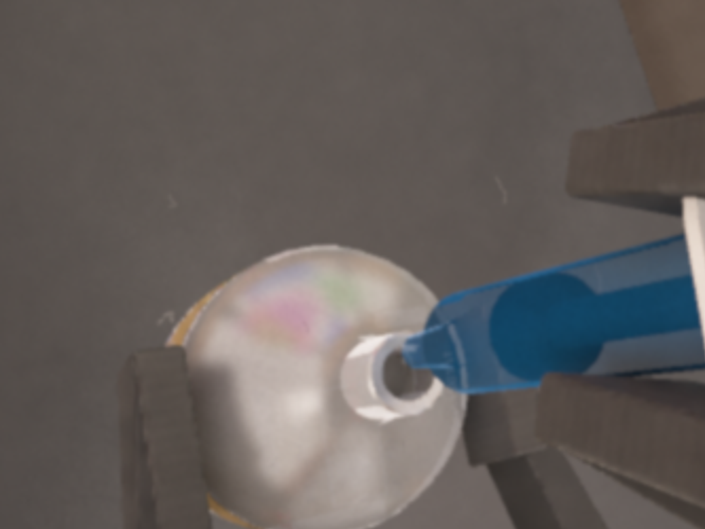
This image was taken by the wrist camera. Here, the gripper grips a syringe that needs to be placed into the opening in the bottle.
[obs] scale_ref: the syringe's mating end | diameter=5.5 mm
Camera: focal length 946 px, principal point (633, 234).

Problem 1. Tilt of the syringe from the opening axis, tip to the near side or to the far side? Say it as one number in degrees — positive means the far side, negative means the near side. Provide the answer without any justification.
-5
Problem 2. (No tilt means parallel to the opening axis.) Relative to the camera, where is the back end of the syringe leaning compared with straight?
Away from the camera
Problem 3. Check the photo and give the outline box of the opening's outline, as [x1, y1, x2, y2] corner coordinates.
[381, 344, 435, 401]
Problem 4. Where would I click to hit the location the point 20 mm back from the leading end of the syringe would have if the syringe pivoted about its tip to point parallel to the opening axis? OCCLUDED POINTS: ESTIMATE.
(489, 334)
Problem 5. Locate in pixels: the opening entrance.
(408, 372)
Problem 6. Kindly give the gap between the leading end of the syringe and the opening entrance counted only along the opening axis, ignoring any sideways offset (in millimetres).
3.1
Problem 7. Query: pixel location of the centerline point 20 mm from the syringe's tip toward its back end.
(502, 335)
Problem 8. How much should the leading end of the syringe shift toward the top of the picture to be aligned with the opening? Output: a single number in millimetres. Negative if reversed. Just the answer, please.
-2.5
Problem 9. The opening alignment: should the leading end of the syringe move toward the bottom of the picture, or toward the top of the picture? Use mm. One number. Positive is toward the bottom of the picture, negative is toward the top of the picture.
2.5
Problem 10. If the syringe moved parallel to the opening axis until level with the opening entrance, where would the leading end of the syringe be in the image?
(408, 353)
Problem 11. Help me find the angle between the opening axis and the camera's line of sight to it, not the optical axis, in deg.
23
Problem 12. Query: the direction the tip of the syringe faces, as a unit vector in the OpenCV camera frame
[-0.64, 0.18, 0.74]
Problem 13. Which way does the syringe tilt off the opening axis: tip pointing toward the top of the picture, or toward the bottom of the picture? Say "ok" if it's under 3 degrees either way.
ok
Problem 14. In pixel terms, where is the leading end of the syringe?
(418, 351)
